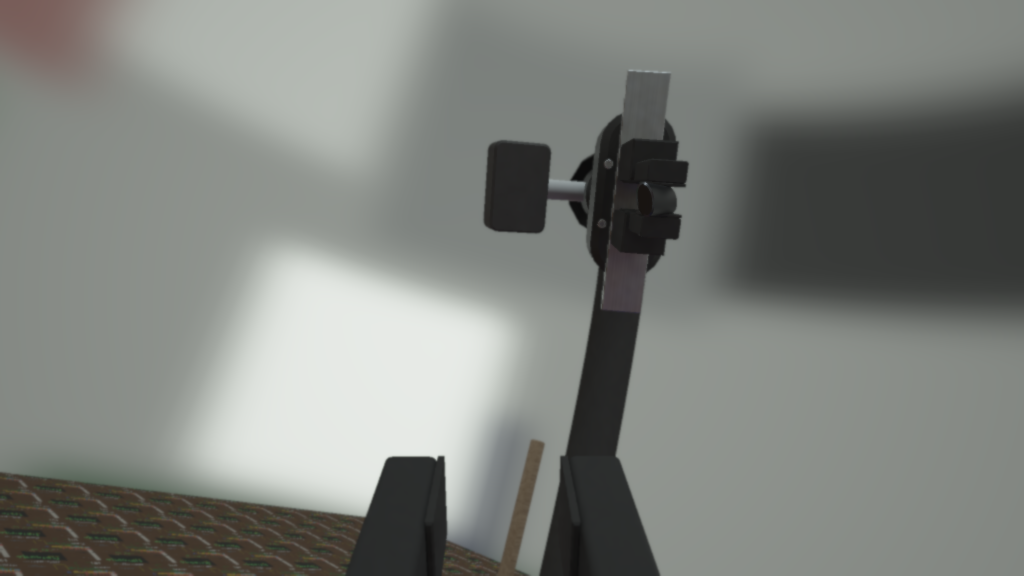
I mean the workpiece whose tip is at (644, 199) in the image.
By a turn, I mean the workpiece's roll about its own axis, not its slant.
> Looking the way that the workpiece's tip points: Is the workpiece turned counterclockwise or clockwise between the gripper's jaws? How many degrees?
17° clockwise
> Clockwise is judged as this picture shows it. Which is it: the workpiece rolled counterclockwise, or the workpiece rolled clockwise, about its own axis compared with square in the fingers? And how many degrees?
17° counterclockwise
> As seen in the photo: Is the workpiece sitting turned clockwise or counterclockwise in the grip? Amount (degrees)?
17° counterclockwise
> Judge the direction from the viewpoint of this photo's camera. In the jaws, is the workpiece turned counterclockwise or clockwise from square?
Counterclockwise
